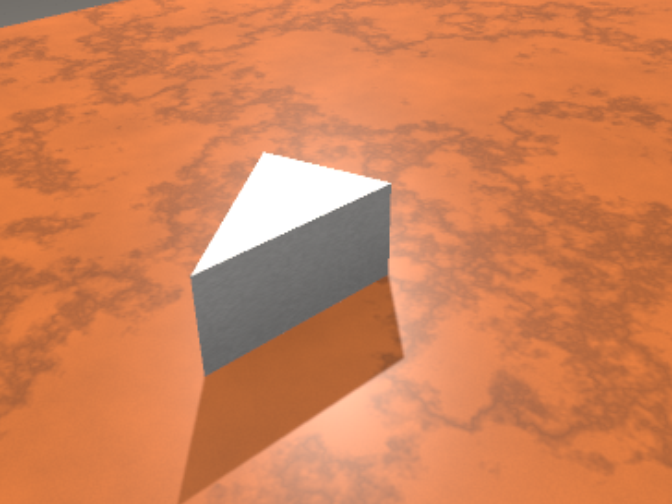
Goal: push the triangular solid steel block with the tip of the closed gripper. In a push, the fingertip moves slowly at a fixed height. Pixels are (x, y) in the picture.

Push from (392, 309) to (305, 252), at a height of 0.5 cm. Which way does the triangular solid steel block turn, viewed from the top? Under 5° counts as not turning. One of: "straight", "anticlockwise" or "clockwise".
anticlockwise
